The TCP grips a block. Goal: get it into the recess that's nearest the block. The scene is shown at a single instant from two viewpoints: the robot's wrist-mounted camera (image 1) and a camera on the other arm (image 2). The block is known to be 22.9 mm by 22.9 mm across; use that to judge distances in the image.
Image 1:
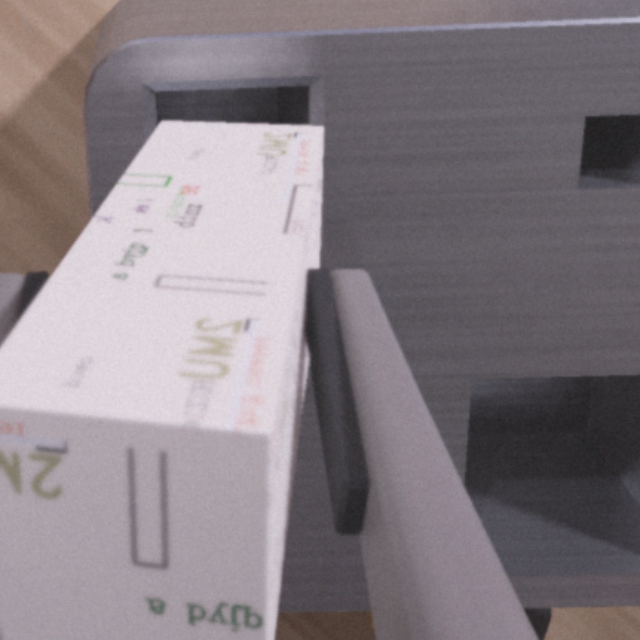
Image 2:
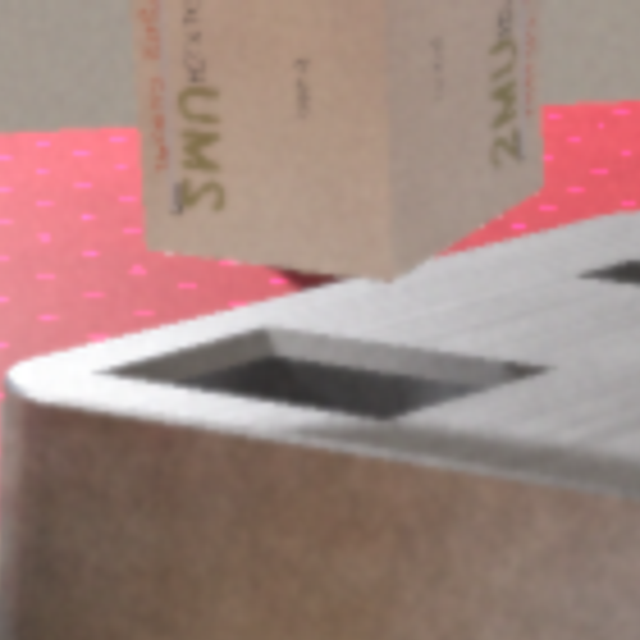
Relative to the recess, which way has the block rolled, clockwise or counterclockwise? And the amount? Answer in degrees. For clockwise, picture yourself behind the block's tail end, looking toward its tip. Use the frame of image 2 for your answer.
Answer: 0.8 deg clockwise

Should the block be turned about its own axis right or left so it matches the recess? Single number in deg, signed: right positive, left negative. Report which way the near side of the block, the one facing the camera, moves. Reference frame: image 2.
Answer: +0.8

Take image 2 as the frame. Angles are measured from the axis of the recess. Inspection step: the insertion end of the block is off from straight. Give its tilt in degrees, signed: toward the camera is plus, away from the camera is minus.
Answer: -9.9°

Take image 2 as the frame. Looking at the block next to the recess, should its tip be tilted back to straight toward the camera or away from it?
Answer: Its tip should be tilted back toward the camera.

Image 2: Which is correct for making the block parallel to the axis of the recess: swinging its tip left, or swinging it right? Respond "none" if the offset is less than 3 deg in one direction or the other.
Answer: left

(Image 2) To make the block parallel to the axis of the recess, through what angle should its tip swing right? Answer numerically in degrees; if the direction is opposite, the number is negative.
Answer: -6.3

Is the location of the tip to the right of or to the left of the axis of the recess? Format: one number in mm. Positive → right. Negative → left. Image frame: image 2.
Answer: +0.8

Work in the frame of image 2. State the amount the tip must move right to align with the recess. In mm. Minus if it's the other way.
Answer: -0.8
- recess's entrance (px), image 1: (234, 165)
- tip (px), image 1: (241, 199)
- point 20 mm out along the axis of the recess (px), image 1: (245, 212)
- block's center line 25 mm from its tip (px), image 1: (215, 270)
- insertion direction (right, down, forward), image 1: [0.03, -0.32, 0.95]
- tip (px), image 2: (344, 220)
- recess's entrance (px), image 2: (322, 370)
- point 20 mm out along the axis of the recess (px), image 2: (341, 122)
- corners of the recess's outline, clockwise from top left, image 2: (119, 372), (274, 331), (524, 368), (375, 413)
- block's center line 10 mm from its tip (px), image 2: (339, 99)
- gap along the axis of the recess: 12.3 mm
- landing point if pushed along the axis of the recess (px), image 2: (332, 372)
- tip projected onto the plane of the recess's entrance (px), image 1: (234, 171)
